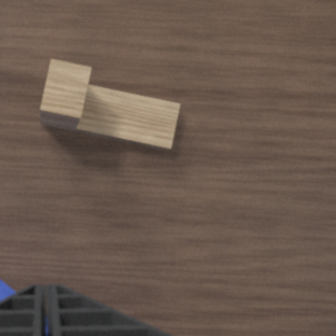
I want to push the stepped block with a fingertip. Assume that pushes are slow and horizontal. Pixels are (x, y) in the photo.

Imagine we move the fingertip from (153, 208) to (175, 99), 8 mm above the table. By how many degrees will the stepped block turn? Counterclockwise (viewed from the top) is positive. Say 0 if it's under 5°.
33

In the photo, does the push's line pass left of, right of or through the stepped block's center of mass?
Right of it

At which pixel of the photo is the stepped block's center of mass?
(89, 106)

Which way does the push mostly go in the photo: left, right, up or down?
up
